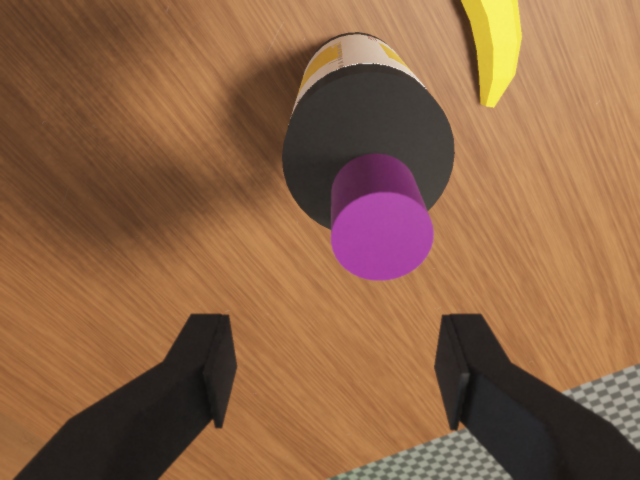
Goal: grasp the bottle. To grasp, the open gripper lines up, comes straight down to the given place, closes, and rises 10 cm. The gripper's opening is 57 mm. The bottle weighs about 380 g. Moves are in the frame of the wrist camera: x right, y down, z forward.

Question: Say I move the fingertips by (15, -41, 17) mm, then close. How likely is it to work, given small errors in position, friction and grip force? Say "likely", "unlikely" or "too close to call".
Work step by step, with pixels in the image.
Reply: Open fingertips: (290, 201) and (469, 199)
Their height above the table: 174 mm
Way in: clear.
The fingers overlap it by 23 mm from their tips.
Width at the pads: 27 mm
Once gripped, the pads press on it head-on.
Weight: about 380 g
Center of mass: (359, 121), 1 mm horizontally from the middle of where it's gripped
The pads can hold that.
Answer: likely

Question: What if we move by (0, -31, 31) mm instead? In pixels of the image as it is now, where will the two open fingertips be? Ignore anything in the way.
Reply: (250, 232) and (413, 231)

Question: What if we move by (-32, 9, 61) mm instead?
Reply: (184, 328) and (320, 328)

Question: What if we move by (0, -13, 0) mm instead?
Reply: (234, 293) and (437, 293)

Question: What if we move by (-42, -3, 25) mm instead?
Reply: (124, 314) and (292, 315)
